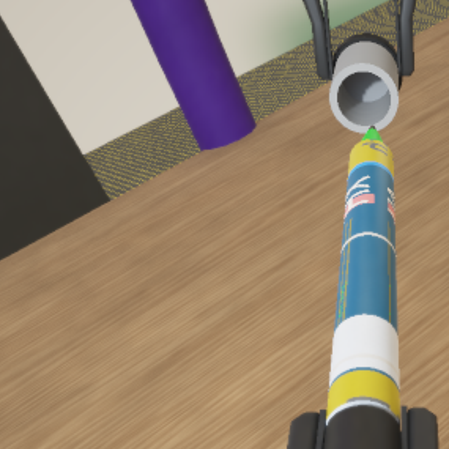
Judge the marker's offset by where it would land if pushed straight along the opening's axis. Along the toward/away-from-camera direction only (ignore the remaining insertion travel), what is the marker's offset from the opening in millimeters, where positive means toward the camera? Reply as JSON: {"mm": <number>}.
{"mm": 2}
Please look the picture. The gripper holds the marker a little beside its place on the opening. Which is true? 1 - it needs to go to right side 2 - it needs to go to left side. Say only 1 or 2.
2
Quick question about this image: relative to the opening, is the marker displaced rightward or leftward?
It's displaced rightward.
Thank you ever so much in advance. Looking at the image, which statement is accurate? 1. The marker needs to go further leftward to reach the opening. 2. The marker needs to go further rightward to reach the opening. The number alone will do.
1
